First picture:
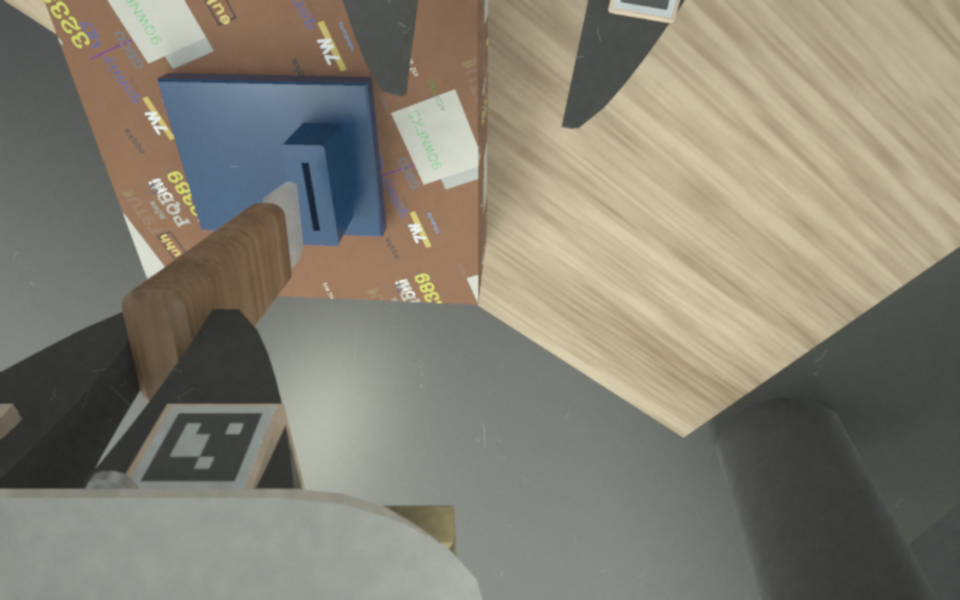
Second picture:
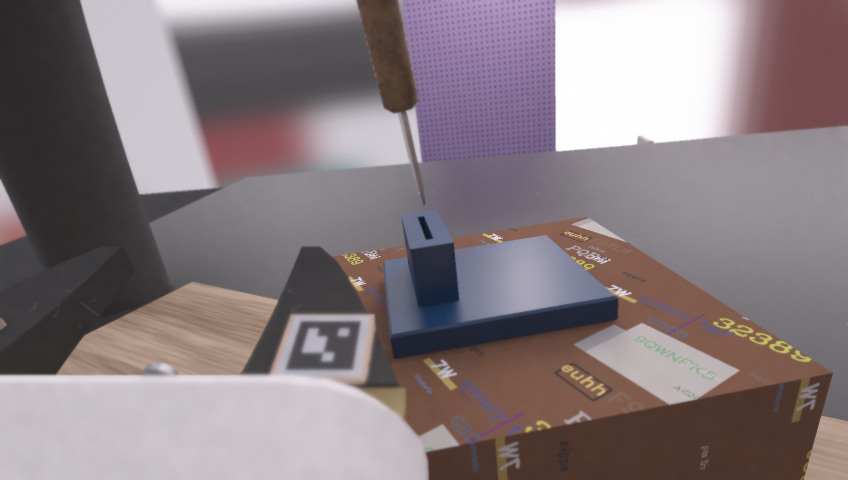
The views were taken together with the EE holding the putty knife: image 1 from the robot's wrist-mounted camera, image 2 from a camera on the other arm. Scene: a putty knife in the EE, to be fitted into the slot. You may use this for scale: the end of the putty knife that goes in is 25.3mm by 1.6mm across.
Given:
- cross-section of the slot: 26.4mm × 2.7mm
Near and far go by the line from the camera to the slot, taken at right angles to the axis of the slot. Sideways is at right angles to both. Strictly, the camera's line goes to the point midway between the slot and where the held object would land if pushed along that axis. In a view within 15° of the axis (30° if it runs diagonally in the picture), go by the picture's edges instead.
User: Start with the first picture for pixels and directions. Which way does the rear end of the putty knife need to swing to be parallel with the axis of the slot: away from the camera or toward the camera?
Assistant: Away
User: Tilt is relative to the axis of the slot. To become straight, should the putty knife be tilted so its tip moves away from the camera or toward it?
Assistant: It should be tilted so its tip moves toward the camera.
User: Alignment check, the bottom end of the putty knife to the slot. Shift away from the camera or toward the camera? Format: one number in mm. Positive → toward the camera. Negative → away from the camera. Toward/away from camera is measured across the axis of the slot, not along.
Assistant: 0
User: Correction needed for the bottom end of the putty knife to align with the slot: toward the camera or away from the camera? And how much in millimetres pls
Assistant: 0 mm
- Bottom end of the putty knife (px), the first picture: (298, 215)
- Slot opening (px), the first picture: (311, 197)
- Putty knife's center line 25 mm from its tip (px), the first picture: (278, 235)
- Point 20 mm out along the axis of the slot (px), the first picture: (292, 224)
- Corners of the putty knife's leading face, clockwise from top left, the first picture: (294, 184), (296, 184), (303, 245), (300, 245)
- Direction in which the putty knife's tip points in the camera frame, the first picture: [-0.04, -0.37, 0.93]
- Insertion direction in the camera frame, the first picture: [0.07, -0.57, 0.82]
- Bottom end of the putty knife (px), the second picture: (419, 190)
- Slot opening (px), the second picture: (424, 227)
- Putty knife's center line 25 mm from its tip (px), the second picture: (404, 125)
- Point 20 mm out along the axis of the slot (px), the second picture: (418, 174)
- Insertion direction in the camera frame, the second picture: [0.12, 0.92, 0.36]
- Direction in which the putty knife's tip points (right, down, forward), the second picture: [0.19, 0.80, 0.57]
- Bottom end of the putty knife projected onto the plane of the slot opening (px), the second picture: (424, 227)
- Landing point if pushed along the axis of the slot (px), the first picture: (311, 197)
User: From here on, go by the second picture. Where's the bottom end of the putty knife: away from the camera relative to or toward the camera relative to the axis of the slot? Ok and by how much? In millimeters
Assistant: 0 mm
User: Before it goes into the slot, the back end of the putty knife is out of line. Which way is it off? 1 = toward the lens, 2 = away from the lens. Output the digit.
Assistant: 1
